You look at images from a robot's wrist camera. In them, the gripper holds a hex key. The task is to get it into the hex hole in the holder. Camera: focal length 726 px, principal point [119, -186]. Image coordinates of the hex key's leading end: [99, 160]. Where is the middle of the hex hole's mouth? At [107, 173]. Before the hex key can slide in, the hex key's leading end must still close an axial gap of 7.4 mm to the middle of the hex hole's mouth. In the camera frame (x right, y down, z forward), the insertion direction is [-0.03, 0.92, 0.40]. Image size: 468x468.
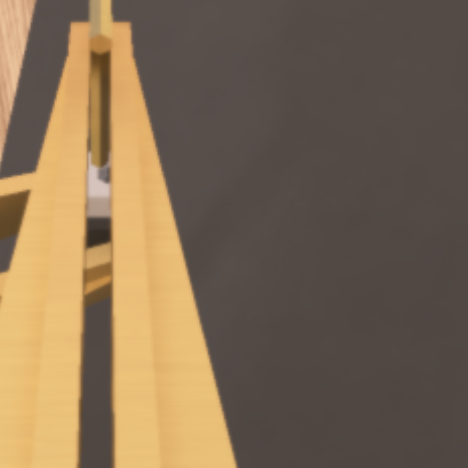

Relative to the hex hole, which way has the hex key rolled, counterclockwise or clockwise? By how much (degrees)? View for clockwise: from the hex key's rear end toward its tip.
Unclear from this view: somewhere between 5° clockwise and 23° counterclockwise. I'd look again from closer, or from another side.
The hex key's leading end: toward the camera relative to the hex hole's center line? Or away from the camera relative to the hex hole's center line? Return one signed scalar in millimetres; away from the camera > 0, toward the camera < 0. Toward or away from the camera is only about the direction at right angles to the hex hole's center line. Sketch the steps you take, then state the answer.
Tip at [99, 160], hex hole at [107, 173]
Gap along the axis ≈ 7.4 mm
Pushed straight in, it lands at [98, 185]
Its miss has a component of 12.0 px toward the camera
Scale that way ≈ 3.89 px/mm
Offset = 12.0 / 3.89 = 3.1 mm
So: -3.1
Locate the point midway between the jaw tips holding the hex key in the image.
[100, 34]
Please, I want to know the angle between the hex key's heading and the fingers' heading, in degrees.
90°
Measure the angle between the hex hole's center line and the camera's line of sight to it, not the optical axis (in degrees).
40°
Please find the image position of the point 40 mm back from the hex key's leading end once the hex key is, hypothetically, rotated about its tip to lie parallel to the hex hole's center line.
[104, 11]
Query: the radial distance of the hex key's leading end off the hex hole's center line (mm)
3.6 mm
